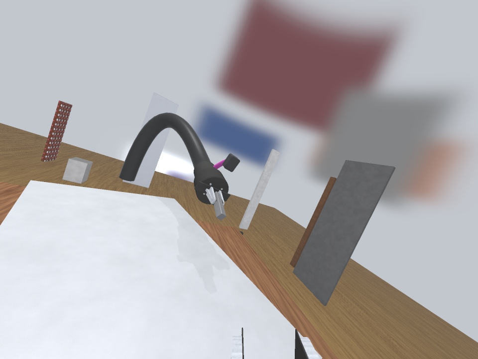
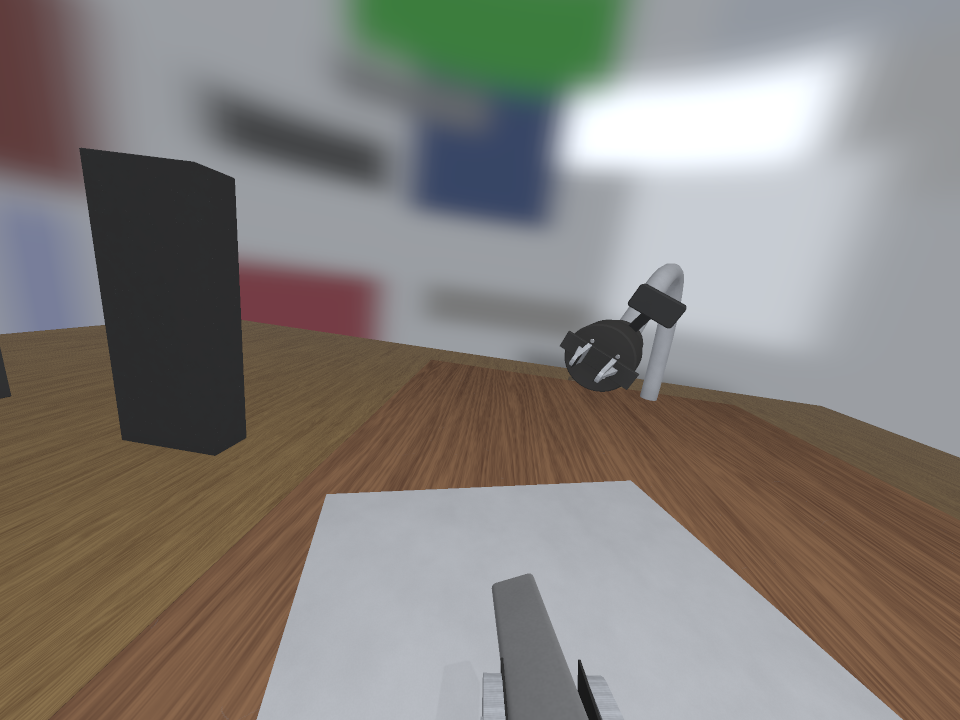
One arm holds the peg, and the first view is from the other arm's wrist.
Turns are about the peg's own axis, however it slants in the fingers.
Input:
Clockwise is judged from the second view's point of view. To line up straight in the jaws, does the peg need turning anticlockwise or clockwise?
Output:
Clockwise

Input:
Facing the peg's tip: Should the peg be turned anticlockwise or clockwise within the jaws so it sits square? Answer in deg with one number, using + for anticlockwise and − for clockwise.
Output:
+16

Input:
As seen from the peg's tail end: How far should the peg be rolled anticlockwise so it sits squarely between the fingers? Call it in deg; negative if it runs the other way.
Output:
-16

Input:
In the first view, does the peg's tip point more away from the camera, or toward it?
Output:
Toward

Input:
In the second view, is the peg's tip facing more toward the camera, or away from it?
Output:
Away

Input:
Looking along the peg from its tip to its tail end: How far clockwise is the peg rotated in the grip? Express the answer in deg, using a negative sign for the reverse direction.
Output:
+16
